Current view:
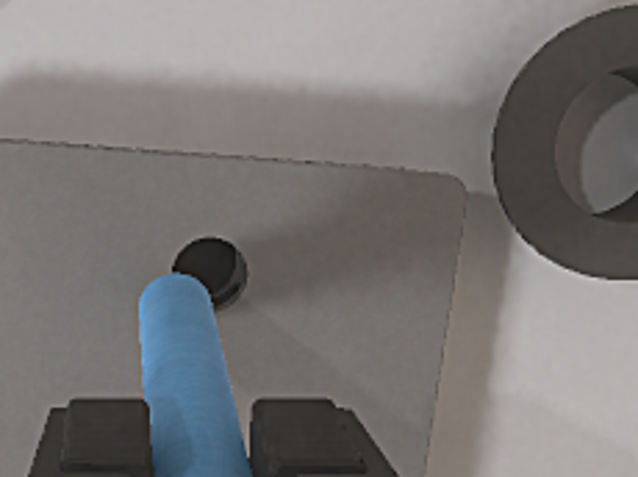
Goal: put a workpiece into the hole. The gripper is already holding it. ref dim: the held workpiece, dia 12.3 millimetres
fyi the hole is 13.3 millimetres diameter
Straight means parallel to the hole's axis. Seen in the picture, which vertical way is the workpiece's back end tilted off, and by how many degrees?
Down, 12°
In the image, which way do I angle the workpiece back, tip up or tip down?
Tip down
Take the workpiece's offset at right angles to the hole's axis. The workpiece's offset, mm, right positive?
-6.2 mm
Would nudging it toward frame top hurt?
No
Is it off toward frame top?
No
